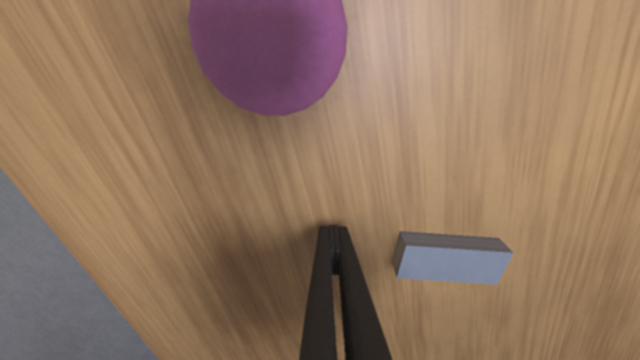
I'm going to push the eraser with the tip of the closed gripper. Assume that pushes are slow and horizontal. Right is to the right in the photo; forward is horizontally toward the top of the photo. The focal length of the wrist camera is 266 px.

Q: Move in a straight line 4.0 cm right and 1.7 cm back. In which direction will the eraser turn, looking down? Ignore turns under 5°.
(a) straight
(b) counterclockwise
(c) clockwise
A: b

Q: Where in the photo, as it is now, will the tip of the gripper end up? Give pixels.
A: (403, 260)

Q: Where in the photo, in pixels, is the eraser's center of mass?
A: (448, 257)
